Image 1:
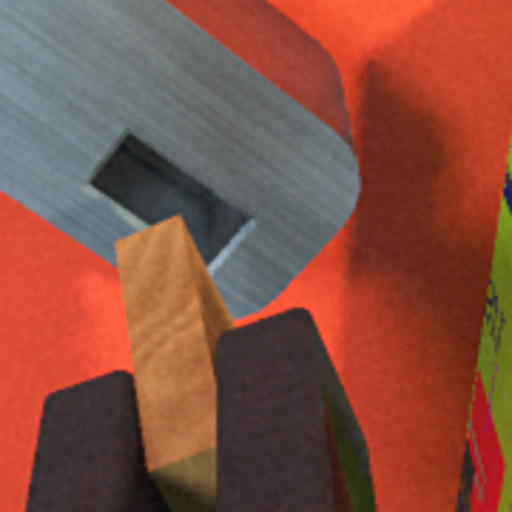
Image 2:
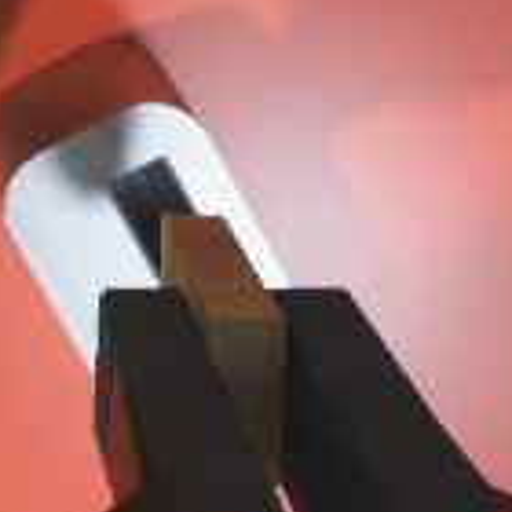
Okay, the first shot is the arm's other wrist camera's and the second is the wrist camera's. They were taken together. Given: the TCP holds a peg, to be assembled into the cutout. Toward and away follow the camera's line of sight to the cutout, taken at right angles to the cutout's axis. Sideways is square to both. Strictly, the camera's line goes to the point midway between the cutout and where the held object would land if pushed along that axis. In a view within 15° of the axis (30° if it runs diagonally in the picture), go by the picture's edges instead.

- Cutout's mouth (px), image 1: (170, 204)
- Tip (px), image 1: (178, 288)
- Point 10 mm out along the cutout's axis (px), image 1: (167, 251)
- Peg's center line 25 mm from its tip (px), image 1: (215, 471)
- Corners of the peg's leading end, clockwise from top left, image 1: (114, 241), (179, 214), (239, 332), (178, 356)
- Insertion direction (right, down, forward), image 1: [-0.01, -0.59, 0.81]
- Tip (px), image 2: (190, 281)
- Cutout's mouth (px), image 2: (166, 226)
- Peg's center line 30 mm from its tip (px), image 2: (243, 400)
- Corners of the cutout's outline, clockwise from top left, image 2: (109, 187), (163, 159), (221, 264), (168, 291)
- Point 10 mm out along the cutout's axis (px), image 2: (185, 266)
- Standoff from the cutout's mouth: 16 mm
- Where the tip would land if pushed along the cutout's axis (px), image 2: (159, 216)
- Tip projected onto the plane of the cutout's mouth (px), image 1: (182, 212)
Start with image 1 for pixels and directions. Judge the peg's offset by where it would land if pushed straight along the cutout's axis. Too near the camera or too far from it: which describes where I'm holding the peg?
Too far from it.
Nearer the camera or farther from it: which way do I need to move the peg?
Nearer the camera.
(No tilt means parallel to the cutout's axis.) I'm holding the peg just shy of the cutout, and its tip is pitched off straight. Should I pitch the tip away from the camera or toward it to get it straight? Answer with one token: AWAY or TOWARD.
AWAY
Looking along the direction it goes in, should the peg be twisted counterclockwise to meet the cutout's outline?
Yes.
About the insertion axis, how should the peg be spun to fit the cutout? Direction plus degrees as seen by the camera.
CCW 29.8°
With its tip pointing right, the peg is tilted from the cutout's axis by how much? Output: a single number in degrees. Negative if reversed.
-8.0
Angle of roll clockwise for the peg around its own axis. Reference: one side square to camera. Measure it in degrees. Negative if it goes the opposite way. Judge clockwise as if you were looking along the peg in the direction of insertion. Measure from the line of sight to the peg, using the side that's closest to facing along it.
-13.8
